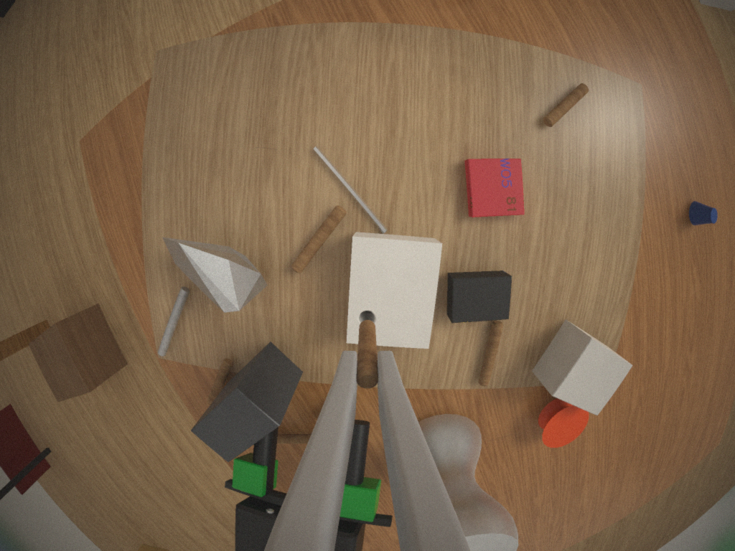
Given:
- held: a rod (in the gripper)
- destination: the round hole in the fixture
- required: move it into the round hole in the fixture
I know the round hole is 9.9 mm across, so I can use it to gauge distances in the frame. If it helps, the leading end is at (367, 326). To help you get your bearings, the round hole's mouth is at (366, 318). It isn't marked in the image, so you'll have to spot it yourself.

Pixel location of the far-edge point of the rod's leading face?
(366, 331)
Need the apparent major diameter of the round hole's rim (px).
16 px
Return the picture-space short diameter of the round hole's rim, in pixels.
15 px
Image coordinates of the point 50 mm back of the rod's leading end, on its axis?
(367, 377)
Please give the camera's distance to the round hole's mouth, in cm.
20.1 cm
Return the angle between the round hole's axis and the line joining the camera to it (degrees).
21°
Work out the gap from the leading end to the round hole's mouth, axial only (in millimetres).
25.5 mm
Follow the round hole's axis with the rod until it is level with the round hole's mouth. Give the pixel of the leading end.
(368, 310)
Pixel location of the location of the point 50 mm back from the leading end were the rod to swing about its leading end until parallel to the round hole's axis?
(362, 373)
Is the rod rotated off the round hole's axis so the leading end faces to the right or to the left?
left
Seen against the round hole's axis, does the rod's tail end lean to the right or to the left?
right
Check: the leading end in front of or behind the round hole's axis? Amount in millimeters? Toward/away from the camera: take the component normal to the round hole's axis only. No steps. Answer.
in front, 5.2 mm
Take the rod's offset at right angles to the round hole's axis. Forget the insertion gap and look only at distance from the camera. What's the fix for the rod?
Move it away from the camera.
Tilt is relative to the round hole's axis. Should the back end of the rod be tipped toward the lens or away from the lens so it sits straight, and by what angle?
Toward the lens, 2°
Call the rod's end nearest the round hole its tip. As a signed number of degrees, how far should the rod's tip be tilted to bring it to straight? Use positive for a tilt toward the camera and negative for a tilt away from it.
-2°
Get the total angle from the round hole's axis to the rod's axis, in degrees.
3°
